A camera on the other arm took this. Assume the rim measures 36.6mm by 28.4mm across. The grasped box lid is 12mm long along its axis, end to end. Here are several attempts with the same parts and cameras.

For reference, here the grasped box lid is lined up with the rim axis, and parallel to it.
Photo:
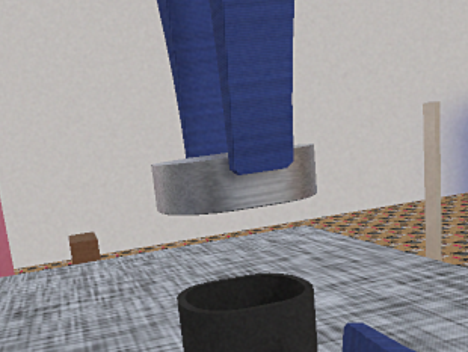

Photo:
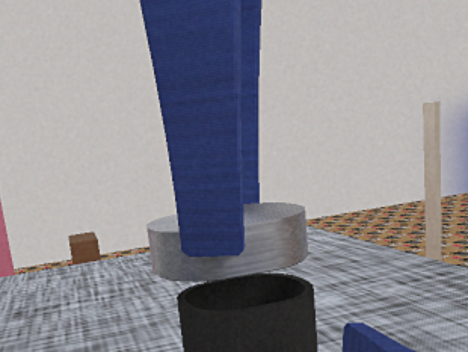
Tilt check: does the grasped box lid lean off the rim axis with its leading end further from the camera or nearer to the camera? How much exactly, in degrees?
0°

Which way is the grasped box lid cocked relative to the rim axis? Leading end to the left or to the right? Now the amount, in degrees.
0°

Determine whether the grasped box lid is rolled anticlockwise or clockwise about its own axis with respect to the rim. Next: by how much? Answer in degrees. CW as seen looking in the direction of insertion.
1° clockwise

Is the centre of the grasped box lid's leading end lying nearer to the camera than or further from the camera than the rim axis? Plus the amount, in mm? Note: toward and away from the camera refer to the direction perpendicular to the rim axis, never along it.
0.9 mm nearer
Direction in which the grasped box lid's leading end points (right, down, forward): [0.13, 0.97, 0.19]

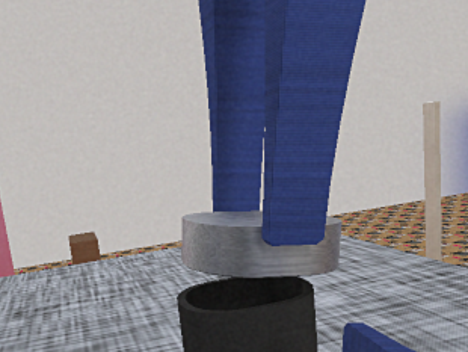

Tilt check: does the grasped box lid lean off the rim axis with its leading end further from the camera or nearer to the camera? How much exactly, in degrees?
3° nearer

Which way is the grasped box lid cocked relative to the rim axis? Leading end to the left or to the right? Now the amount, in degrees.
7° left

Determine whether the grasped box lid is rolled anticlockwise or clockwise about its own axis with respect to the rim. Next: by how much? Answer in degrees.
0°

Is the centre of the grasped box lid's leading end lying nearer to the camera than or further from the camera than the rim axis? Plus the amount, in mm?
1.8 mm further
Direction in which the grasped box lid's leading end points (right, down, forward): [0.00, 0.99, 0.16]

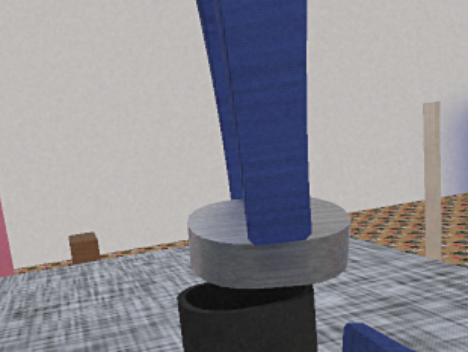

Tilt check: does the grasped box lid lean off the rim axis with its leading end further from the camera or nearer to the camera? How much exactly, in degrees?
11° further

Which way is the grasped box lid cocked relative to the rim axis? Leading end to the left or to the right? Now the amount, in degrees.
4° left

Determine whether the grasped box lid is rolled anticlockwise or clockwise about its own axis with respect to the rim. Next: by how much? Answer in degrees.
12° clockwise

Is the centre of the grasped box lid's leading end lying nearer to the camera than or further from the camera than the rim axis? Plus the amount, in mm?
3.0 mm further
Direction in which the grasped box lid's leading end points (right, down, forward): [0.10, 0.92, 0.38]

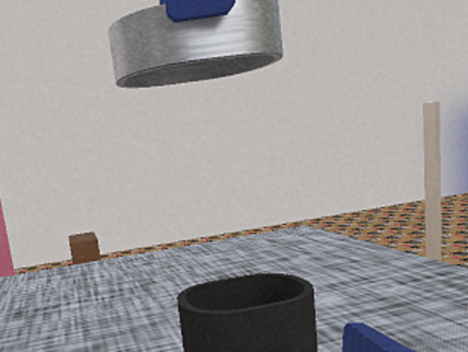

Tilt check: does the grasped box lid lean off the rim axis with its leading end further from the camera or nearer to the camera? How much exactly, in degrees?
0°

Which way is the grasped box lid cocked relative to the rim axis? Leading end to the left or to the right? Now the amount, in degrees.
1° right

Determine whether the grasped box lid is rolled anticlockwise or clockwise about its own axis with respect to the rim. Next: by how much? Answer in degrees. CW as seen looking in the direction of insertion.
1° clockwise

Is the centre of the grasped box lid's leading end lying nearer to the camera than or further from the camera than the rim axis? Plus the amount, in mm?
2.0 mm nearer
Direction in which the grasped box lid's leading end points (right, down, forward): [0.15, 0.97, 0.18]

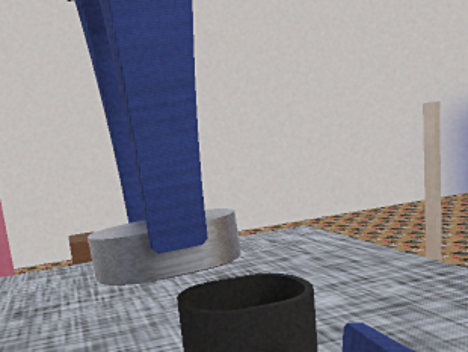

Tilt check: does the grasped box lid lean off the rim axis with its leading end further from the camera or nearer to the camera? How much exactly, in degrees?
3° nearer

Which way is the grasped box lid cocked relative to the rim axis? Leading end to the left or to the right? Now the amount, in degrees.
3° right

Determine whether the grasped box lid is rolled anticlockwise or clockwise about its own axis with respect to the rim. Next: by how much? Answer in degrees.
0°

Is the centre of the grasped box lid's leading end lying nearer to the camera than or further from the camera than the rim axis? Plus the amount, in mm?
4.2 mm further
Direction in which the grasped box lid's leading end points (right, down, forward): [0.18, 0.97, 0.14]
